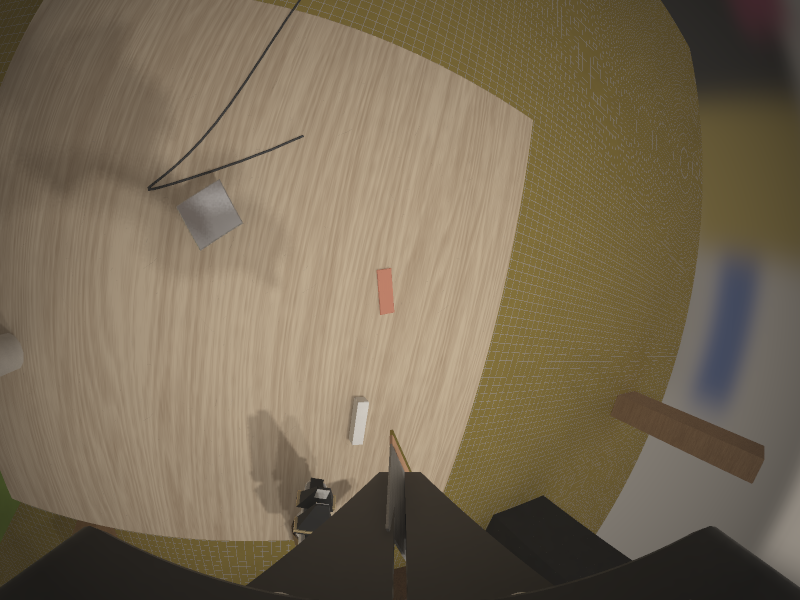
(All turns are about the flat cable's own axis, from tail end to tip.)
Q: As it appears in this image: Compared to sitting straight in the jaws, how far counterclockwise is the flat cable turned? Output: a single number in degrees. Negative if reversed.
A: 20

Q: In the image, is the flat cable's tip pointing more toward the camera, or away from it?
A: away
